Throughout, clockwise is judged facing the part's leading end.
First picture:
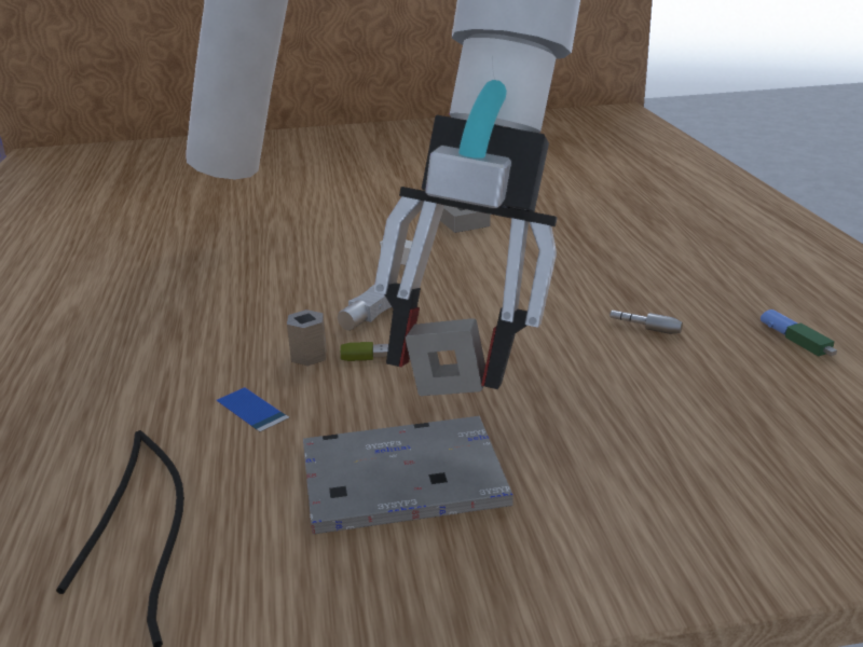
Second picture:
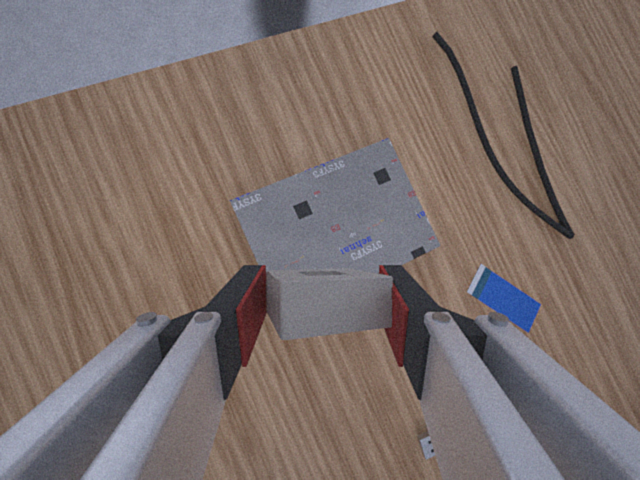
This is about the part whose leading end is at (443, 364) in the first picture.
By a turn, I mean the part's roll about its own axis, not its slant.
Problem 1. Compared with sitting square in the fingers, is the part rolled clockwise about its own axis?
no
